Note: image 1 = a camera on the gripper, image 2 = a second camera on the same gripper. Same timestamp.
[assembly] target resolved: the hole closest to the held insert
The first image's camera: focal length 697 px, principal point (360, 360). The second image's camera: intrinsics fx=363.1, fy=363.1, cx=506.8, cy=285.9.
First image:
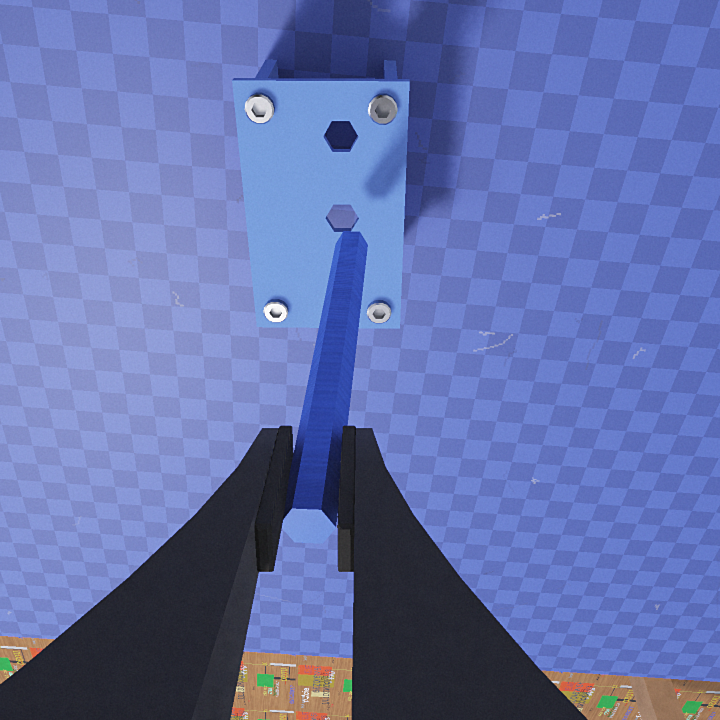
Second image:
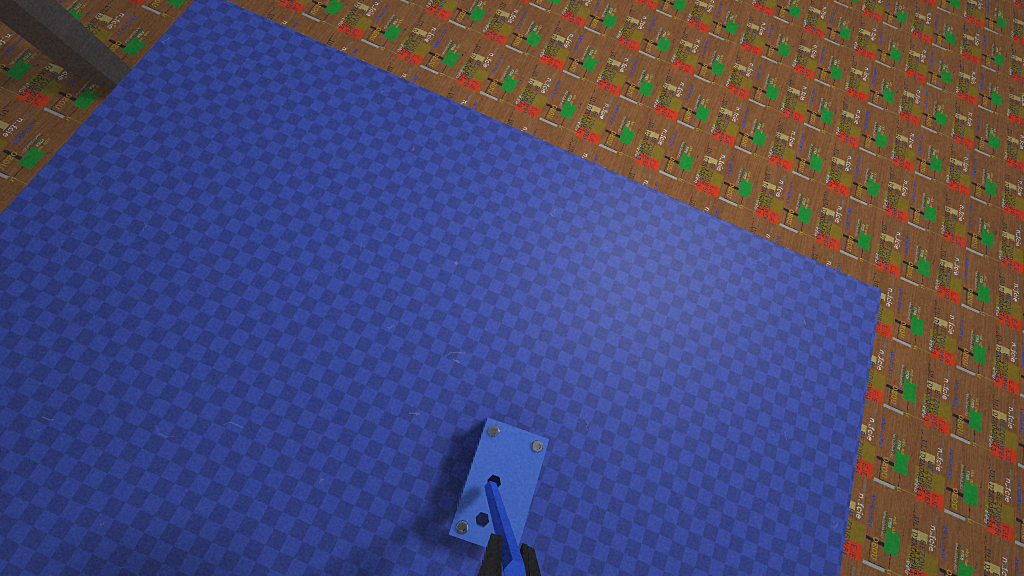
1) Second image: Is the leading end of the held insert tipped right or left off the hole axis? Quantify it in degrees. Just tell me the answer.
Left, 2 degrees
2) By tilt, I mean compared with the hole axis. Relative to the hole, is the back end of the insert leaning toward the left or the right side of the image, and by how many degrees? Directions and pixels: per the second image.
Toward the right side, 2 degrees
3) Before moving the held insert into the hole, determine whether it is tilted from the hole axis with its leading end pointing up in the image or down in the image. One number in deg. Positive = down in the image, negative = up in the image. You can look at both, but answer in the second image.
-1
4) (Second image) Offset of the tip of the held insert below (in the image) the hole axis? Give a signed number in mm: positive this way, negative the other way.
-0.9
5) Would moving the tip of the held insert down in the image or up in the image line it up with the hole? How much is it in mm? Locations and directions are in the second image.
Down, 0.9 mm
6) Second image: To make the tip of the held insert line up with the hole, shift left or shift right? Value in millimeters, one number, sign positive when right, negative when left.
2.5
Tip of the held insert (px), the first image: (351, 244)
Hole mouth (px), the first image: (342, 218)
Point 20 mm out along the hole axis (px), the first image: (338, 257)
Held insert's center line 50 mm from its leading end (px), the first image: (330, 381)
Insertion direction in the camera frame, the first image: [0.02, -0.57, 0.82]
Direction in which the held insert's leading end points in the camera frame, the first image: [0.06, -0.57, 0.82]
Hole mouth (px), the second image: (494, 482)
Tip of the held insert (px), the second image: (490, 488)
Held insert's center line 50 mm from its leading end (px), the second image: (502, 529)
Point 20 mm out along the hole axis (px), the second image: (496, 493)
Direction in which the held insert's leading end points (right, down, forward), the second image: [-0.13, 0.22, 0.97]
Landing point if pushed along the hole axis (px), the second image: (489, 480)
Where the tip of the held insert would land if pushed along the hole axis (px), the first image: (353, 218)
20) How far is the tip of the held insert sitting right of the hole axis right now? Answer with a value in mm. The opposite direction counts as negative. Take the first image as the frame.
2.6
